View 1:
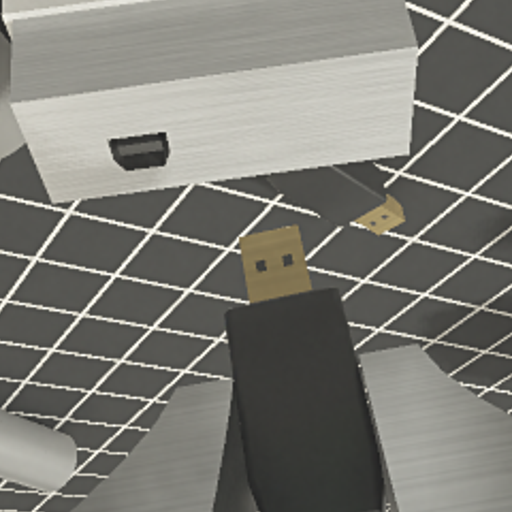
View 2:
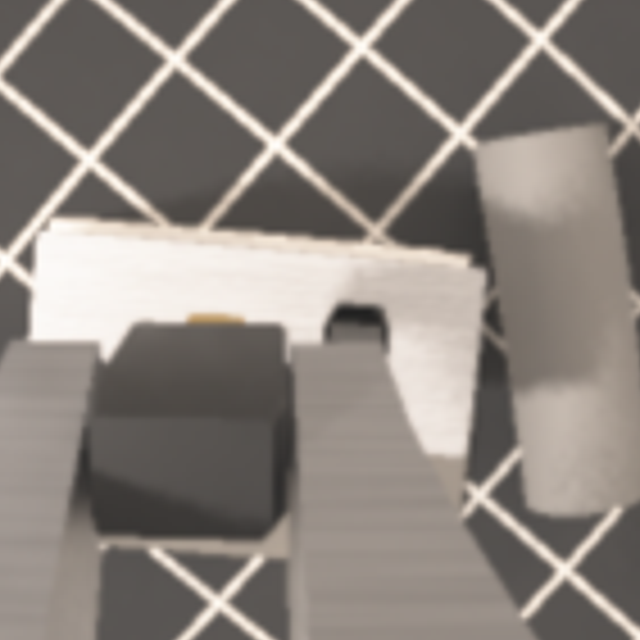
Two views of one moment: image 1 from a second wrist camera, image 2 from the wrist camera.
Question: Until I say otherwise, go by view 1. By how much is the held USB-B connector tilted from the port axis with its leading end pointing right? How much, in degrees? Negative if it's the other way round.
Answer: -1

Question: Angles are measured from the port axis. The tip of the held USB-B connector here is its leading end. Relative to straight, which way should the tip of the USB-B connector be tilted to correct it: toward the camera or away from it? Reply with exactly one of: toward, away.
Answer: toward

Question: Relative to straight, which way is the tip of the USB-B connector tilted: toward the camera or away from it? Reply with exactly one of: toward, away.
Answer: away

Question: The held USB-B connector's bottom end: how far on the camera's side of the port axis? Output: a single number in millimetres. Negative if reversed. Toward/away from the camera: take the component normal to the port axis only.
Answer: 1.7

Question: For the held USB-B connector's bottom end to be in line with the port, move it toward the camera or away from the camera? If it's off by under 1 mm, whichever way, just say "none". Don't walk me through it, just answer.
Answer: Away
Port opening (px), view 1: [141, 152]
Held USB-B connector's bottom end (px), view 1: [272, 246]
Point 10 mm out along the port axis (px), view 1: [144, 207]
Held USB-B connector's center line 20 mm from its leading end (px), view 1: [296, 371]
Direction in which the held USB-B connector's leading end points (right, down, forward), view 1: [-0.13, -0.76, 0.64]
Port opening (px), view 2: [356, 334]
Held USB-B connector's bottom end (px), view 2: [215, 348]
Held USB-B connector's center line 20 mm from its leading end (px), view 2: [202, 398]
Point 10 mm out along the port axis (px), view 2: [366, 344]
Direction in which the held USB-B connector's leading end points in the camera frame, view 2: [0.04, -0.21, 0.98]
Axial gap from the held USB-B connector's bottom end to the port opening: 19.9 mm
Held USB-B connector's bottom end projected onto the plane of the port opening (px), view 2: [218, 328]
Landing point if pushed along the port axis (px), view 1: [255, 133]
